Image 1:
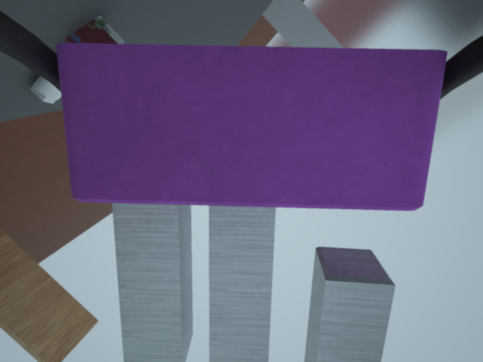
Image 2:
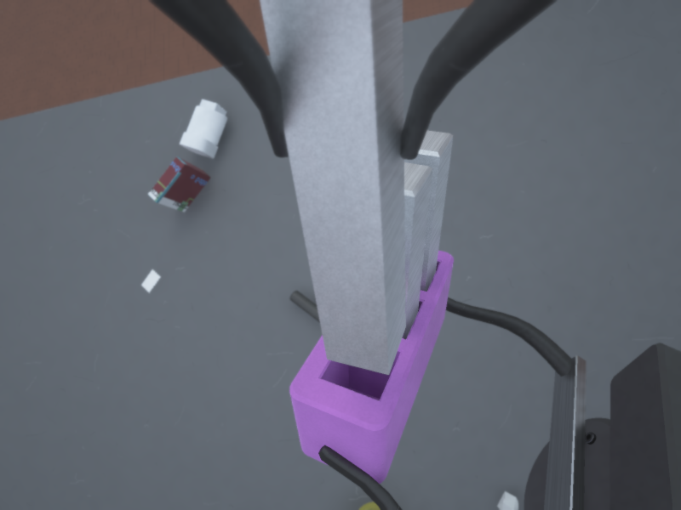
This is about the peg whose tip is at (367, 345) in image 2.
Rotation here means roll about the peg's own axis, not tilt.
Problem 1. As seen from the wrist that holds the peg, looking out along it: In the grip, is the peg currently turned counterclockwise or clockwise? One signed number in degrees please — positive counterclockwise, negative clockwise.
-20
